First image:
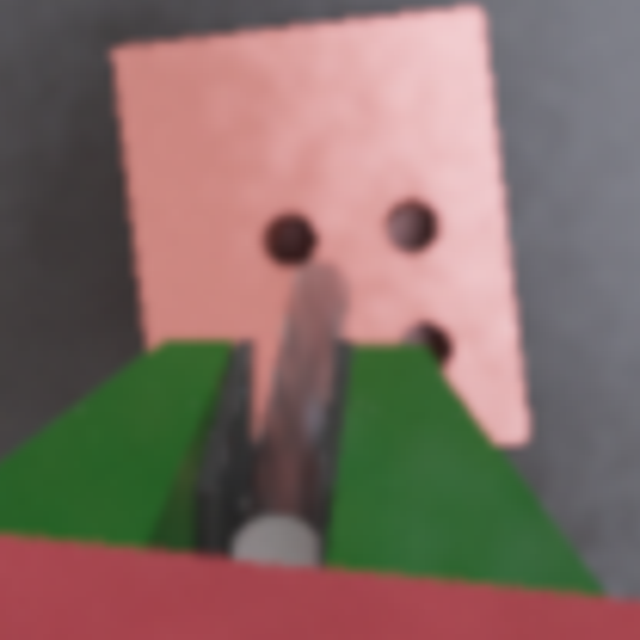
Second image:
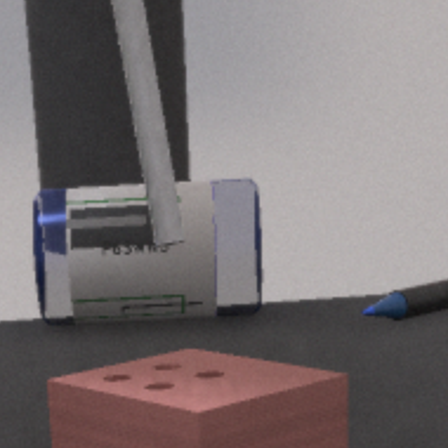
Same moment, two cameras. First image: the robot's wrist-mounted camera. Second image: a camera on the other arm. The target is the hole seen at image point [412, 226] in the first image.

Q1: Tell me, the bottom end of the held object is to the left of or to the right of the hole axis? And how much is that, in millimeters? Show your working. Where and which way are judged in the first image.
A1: Lower end at (321, 289), hole at (412, 226)
Gap along the axis ≈ 20.2 mm
Pushed straight in, it lands at (329, 292)
Its miss has a component of 83.2 px left
Scale that way ≈ 11.99 px/mm
Offset = 83.2 / 11.99 = 6.9 mm
Final answer: 6.9 mm left
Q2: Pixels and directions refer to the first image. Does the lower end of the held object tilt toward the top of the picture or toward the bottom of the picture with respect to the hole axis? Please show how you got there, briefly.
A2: Lower end at (321, 289)
50 mm back along its center line: (286, 502)
If it were straight, that would be at (288, 278)
The difference has a component of 225.3 px toward the bottom of the picture
At about 18.54 px/mm, that's 225.3 / 18.54 = 12.2 mm
Its top leans asin(12.2 / 50) = 14° that way, so its lower end points toward the top of the picture
Final answer: Up
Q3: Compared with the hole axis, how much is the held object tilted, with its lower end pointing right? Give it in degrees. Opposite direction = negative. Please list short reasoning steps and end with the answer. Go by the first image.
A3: Lower end at (321, 289)
50 mm back along its center line: (286, 502)
If it were straight, that would be at (288, 278)
The difference has a component of 3.3 px left
At about 18.54 px/mm, that's 3.3 / 18.54 = 0.2 mm
Its top leans asin(0.2 / 50) = 0° that way
Final answer: 0
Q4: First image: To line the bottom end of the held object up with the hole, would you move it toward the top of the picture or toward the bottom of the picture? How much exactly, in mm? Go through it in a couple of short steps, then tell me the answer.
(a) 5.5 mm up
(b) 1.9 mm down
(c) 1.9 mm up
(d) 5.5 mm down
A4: Lower end at (321, 289), hole at (412, 226)
Gap along the axis ≈ 20.2 mm
Pushed straight in, it lands at (329, 292)
Its miss has a component of 66.4 px toward the bottom of the picture
Scale that way ≈ 12.01 px/mm
Offset = 66.4 / 12.01 = 5.5 mm
Final answer: a
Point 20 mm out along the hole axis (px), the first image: (413, 215)
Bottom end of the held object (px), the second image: (170, 243)
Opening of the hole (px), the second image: (159, 386)
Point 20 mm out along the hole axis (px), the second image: (152, 252)
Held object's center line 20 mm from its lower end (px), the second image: (146, 110)
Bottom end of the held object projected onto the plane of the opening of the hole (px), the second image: (176, 374)
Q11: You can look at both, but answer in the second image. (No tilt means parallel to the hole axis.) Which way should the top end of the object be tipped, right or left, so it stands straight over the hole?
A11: It should be tipped right.
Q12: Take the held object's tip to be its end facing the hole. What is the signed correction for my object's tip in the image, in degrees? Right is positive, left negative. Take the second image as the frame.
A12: -8°
